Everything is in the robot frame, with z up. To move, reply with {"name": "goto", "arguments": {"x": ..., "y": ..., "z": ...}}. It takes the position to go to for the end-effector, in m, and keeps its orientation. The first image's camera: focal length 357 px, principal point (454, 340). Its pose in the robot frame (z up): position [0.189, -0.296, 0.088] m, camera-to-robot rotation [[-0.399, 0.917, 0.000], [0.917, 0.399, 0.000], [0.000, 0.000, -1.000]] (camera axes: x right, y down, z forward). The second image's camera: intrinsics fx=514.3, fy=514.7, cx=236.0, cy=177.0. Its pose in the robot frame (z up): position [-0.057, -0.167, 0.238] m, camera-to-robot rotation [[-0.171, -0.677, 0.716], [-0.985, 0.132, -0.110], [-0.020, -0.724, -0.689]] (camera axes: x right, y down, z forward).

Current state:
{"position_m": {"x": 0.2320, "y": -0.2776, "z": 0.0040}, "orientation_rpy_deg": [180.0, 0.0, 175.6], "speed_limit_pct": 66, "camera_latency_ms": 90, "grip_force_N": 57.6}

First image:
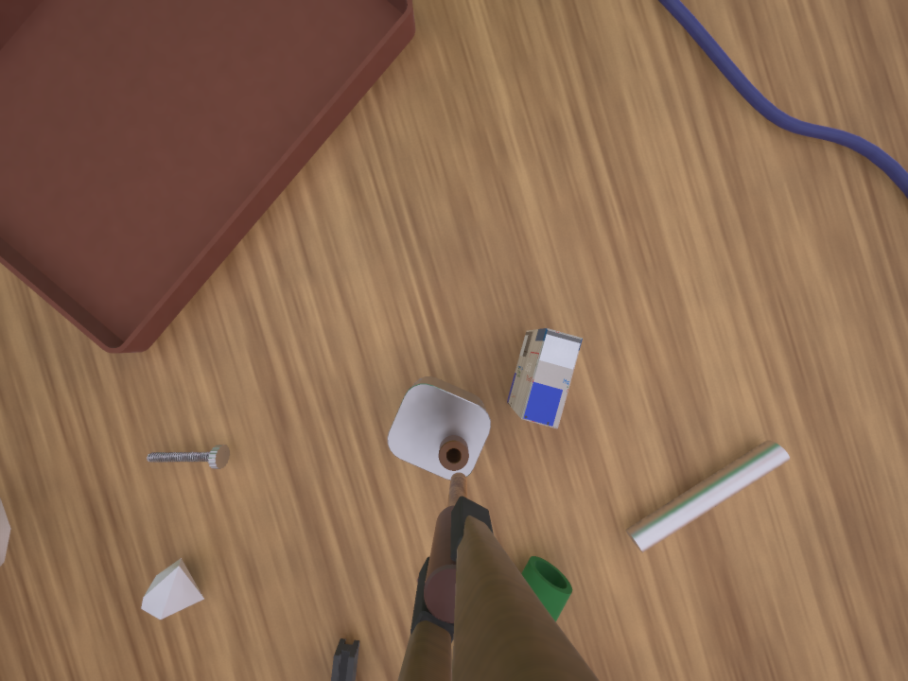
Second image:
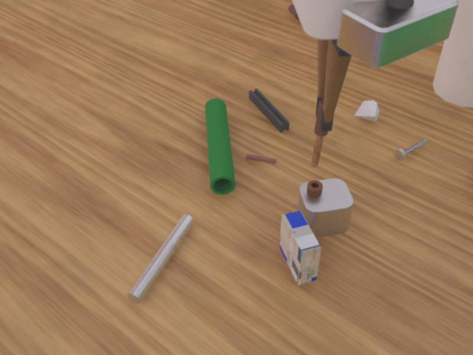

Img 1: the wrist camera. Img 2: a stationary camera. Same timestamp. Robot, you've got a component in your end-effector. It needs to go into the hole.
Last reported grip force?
57.6 N
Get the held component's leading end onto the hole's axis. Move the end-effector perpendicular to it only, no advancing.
{"name": "goto", "arguments": {"x": 0.2312, "y": -0.2799, "z": 0.0040}}
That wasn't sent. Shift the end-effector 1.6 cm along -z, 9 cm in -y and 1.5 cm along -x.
{"name": "goto", "arguments": {"x": 0.2170, "y": -0.3676, "z": -0.0120}}
